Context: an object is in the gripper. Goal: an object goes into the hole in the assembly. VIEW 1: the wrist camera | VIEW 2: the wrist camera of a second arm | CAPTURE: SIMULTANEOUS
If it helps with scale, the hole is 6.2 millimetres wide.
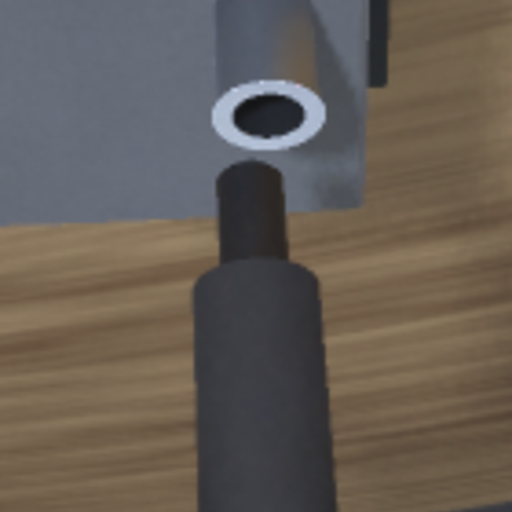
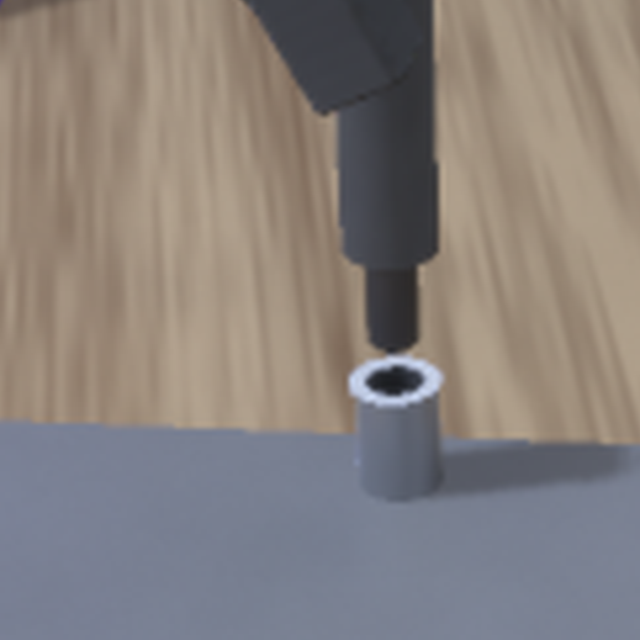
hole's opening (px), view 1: [268, 116]
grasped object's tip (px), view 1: [249, 172]
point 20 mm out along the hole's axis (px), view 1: [278, 324]
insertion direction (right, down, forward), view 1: [0.00, -0.72, 0.70]
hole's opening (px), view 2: [395, 381]
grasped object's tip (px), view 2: [393, 344]
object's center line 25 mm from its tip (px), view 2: [385, 118]
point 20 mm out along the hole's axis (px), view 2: [383, 206]
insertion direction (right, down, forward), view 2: [0.00, 0.80, 0.60]
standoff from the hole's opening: 5 mm
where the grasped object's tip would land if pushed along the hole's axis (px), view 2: [396, 390]
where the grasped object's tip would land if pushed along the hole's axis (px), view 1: [247, 120]
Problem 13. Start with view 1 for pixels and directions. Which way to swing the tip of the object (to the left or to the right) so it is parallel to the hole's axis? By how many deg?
right, 0.9°
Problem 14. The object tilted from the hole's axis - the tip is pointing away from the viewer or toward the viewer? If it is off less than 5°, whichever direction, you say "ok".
ok
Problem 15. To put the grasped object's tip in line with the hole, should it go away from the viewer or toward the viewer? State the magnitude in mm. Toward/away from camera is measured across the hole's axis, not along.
0 mm
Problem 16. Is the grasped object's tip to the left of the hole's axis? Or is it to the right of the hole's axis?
left
